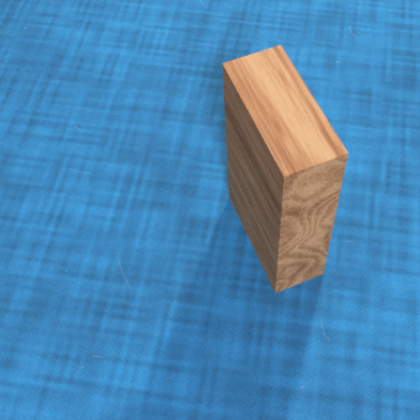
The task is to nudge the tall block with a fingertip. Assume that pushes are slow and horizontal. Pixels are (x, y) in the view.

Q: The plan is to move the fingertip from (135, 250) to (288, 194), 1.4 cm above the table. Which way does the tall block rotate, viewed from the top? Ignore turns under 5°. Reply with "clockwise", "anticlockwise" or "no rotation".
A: clockwise
